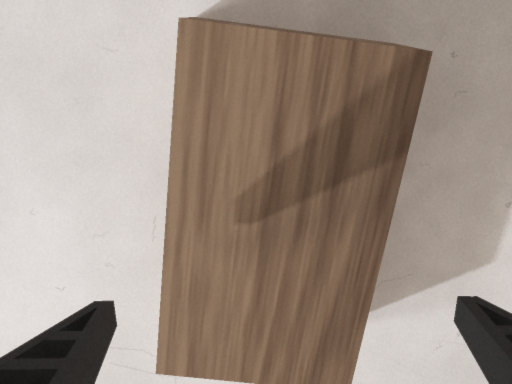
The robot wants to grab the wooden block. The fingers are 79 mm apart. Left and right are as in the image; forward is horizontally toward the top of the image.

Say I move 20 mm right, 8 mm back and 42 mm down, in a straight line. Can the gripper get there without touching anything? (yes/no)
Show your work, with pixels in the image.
Path of the gripper's tip: (285, 311) to (338, 255)
Height above the table: 52 mm to 10 mm
After 22 mm, a finger hits the wooden block at (171, 293).
Answer: no

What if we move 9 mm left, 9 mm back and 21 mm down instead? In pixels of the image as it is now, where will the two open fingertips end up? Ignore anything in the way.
(106, 296) and (387, 292)

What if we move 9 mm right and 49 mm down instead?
(182, 226) and (423, 223)

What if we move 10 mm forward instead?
(110, 274) and (462, 269)
